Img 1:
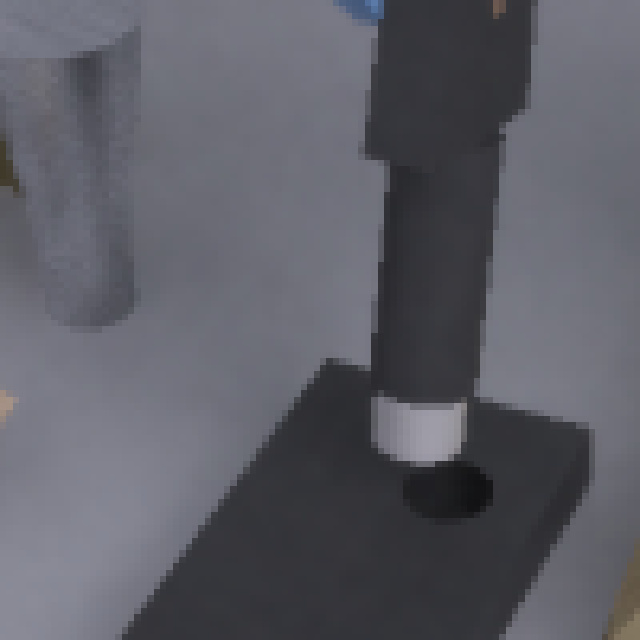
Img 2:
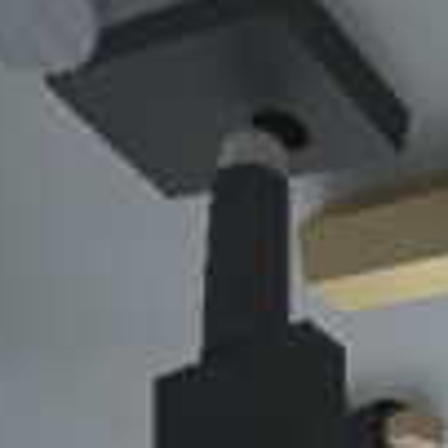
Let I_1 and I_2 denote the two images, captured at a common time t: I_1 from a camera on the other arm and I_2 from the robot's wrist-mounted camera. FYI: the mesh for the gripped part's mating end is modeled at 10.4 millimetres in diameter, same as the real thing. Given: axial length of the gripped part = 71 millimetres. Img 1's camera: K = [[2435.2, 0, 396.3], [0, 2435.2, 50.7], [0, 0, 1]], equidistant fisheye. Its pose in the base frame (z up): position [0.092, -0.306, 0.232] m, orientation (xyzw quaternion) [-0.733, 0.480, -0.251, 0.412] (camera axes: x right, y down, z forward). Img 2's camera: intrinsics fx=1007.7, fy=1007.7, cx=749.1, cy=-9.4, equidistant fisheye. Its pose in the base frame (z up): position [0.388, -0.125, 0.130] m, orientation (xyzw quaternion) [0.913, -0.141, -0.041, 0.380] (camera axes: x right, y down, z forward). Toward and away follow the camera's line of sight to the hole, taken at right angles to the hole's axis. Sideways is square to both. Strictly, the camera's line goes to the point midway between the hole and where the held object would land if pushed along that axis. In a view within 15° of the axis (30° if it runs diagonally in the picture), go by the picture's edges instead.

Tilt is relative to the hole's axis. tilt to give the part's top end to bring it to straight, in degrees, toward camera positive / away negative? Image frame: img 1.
+15.1°

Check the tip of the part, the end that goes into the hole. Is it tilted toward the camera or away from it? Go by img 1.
Toward the camera

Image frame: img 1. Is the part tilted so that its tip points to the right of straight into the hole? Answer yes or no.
no

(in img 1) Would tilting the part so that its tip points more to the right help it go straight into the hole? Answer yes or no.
yes
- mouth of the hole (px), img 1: (448, 490)
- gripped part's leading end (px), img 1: (416, 443)
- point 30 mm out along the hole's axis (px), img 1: (444, 289)
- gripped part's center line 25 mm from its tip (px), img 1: (436, 244)
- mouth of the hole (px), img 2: (280, 131)
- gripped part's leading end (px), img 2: (253, 152)
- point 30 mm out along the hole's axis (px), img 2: (232, 294)
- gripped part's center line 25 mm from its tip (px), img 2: (247, 282)
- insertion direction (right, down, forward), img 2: [-0.03, -0.71, 0.71]
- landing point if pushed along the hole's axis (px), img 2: (264, 118)
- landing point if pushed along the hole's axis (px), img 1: (418, 486)

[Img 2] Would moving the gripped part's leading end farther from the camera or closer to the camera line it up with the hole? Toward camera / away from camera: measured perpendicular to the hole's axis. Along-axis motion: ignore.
farther

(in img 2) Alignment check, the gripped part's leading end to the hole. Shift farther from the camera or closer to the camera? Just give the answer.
farther
